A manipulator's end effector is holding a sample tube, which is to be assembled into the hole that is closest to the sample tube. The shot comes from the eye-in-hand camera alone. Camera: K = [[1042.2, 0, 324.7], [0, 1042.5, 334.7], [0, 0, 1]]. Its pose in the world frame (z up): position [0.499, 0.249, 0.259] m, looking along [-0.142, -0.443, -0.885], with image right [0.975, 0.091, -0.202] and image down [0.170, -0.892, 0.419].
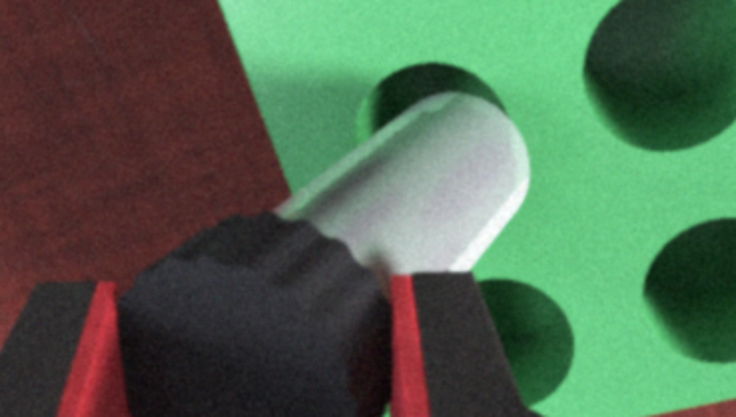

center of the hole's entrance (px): (431, 142)
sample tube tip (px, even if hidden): (458, 164)
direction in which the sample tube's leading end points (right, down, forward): [0.42, -0.44, 0.80]
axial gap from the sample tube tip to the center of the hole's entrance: 0.0066 m
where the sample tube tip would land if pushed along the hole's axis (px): (461, 154)
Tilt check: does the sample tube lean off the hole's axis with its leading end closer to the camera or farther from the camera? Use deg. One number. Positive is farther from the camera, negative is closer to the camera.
-7
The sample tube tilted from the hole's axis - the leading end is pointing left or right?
right
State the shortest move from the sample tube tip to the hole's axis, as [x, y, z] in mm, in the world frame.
[-5.8, 1.4, 0.0]
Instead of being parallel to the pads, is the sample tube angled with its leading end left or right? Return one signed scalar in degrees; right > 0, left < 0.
25
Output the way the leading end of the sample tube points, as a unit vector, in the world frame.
[0.22, 0.08, -0.97]
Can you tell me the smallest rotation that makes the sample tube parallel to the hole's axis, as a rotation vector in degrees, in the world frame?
[-4, 13, 0]
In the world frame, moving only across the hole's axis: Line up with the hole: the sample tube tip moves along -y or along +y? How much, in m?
0.0014 m +y
